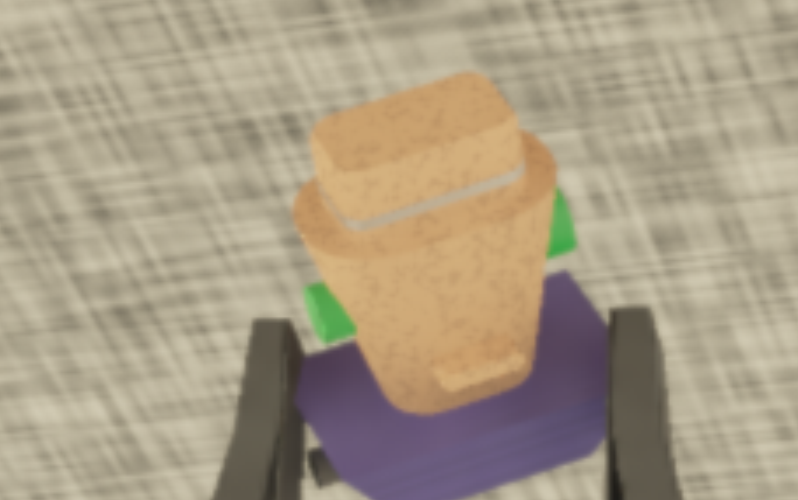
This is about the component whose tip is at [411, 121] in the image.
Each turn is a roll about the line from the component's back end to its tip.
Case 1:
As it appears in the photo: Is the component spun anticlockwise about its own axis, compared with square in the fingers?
yes

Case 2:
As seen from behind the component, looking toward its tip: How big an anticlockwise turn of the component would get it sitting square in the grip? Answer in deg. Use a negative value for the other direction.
27
